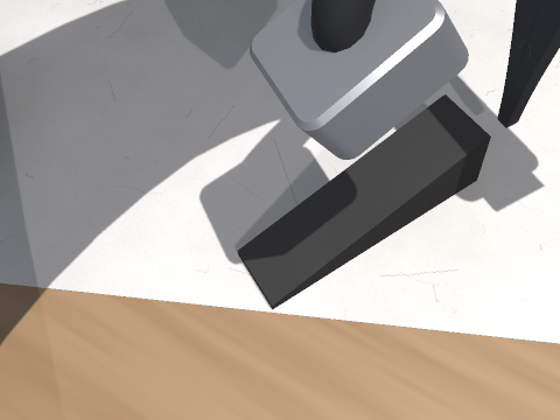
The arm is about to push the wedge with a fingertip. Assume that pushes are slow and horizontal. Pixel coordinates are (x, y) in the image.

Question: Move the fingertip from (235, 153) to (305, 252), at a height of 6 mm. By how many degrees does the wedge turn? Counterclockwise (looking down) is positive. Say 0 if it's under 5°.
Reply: 18
